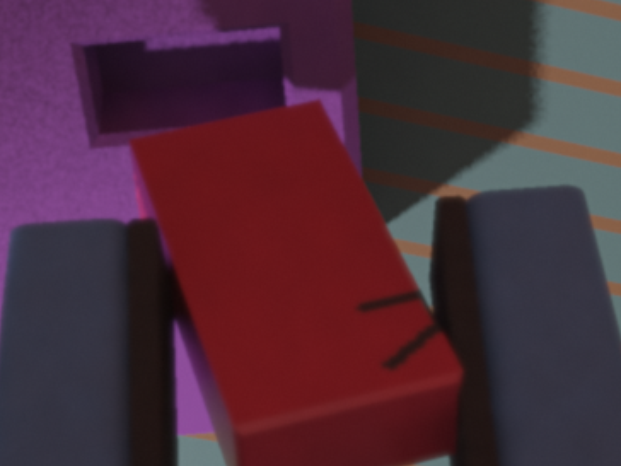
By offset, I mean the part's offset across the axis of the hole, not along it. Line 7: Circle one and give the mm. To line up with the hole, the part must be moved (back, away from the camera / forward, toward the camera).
Forward, toward the camera, 1.6 mm
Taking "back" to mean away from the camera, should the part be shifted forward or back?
forward
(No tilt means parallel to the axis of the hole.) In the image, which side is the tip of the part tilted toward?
Left
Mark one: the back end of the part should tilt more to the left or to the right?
left
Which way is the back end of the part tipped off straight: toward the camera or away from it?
The back end is tipped away from the camera.
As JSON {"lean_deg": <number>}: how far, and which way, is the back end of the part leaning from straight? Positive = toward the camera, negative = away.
{"lean_deg": -3.2}
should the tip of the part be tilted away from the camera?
yes
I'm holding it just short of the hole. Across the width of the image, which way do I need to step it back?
To the left.
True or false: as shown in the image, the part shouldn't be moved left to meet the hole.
False
